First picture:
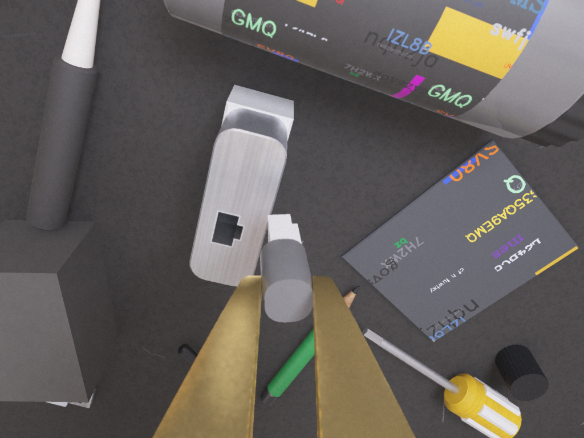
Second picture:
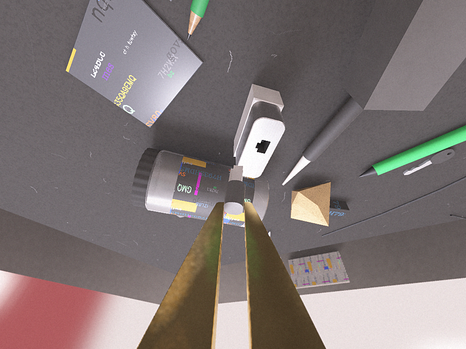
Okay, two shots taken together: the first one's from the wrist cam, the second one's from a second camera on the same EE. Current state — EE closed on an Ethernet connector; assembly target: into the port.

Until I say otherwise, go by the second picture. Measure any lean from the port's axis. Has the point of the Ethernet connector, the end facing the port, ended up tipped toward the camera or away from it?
Away from it
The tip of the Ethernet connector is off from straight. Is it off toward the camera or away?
away
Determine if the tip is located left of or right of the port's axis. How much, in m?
0.0197 m left
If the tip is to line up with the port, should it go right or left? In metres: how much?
0.0197 m right
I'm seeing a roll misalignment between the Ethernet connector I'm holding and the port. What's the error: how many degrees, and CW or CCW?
15° CCW
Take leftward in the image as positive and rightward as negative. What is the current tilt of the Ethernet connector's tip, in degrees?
-5°
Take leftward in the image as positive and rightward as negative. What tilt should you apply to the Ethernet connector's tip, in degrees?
5°
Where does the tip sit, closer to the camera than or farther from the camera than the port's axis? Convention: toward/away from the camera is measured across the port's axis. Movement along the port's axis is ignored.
farther
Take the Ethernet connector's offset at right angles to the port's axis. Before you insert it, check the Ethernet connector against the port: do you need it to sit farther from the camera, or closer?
Closer
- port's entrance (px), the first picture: (225, 229)
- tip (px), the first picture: (279, 231)
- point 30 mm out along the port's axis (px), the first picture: (212, 280)
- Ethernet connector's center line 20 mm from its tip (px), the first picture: (284, 269)
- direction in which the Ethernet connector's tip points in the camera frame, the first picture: [-0.09, -0.48, 0.87]
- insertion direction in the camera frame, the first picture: [0.00, -0.47, 0.89]
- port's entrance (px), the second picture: (263, 146)
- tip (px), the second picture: (238, 171)
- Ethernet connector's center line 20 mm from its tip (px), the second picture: (235, 192)
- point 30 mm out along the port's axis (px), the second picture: (267, 175)
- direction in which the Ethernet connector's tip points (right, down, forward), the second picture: [0.10, -0.72, 0.69]
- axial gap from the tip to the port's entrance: 0.0170 m
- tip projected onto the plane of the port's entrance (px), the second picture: (238, 155)
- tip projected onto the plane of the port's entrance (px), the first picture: (280, 205)
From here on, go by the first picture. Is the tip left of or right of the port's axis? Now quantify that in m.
0.0170 m right
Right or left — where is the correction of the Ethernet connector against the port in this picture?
Left
